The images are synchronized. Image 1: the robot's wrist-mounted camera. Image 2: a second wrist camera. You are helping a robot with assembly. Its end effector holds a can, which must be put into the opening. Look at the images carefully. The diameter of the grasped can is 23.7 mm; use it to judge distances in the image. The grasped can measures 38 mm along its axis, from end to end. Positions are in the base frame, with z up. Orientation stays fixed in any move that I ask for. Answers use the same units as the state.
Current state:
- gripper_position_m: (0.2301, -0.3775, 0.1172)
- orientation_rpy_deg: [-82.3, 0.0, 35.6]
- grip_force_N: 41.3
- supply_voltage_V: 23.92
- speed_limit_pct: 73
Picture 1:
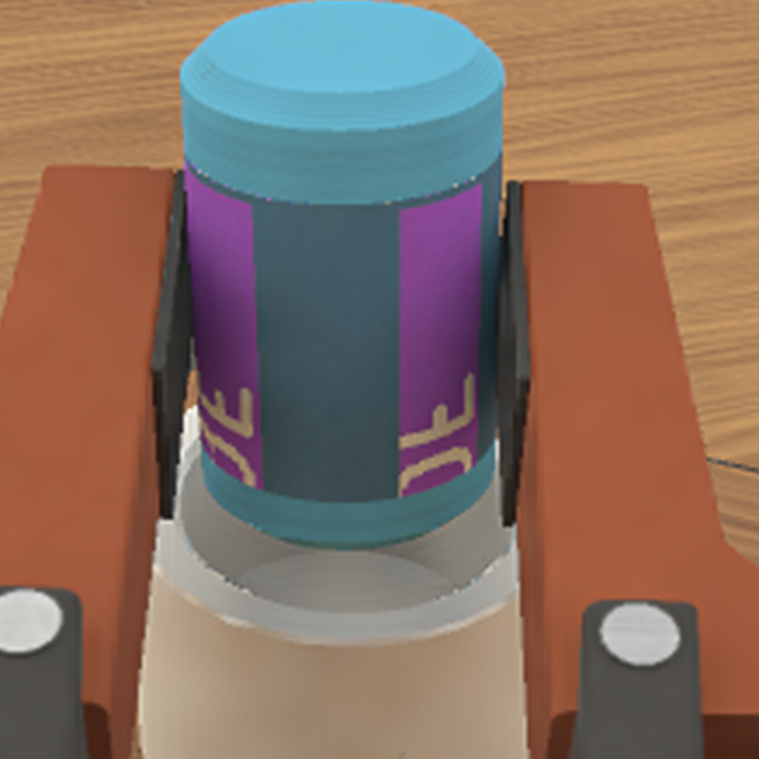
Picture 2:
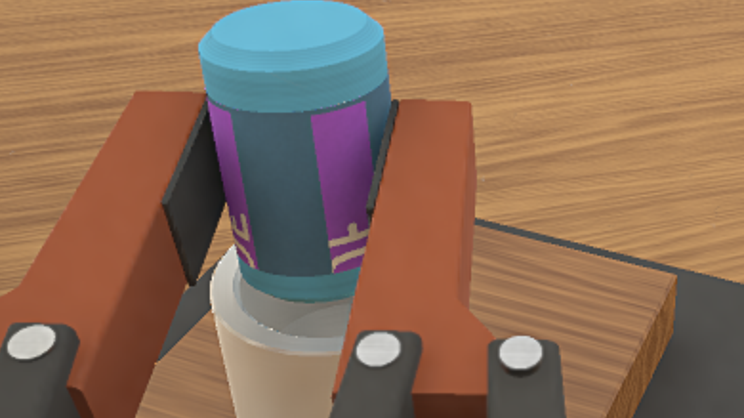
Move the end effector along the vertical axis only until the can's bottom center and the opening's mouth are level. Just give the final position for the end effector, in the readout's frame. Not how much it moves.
(0.2301, -0.3775, 0.1124)

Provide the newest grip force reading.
41.3 N
